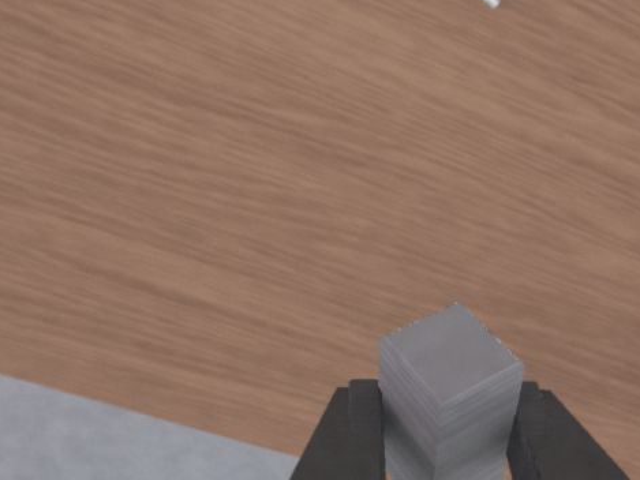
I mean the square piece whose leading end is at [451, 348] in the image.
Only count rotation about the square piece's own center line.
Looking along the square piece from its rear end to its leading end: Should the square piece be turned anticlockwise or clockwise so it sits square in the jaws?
Anticlockwise
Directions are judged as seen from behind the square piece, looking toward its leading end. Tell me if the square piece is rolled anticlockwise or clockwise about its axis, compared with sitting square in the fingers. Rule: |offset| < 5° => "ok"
Clockwise
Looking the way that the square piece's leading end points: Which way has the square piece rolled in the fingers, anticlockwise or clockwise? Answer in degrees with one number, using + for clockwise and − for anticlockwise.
31
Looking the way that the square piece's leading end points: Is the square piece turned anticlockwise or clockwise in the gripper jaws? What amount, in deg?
Clockwise, 31°
